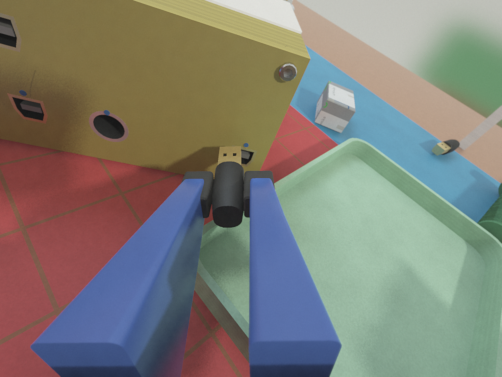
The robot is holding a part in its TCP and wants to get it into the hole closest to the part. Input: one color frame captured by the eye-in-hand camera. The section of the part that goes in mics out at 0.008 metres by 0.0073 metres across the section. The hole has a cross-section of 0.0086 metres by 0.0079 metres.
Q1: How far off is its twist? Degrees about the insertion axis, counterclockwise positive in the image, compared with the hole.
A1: +17
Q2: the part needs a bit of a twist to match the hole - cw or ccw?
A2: cw
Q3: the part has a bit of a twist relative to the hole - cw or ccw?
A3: ccw
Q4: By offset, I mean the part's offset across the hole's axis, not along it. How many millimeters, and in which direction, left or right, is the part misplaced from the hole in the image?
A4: 4.5 mm, left
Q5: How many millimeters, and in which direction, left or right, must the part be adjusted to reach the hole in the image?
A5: 4.5 mm, right
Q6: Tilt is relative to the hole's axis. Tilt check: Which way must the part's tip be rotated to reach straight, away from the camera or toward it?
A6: The tip must be rotated 7° toward the camera.
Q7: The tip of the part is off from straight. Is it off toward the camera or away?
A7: away
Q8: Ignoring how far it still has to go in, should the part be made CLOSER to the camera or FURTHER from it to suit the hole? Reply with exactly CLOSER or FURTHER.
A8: FURTHER
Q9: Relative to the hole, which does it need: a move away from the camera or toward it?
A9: away
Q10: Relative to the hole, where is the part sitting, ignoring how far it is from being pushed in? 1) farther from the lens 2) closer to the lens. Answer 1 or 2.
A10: 2
